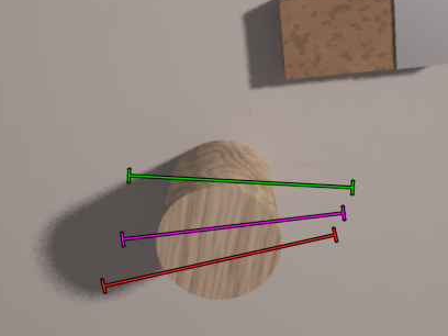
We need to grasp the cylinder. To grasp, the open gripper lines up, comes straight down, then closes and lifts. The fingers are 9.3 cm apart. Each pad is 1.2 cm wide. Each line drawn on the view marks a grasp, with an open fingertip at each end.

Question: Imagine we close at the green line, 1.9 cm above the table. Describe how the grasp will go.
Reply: It's held firmly, and lifts cleanly.
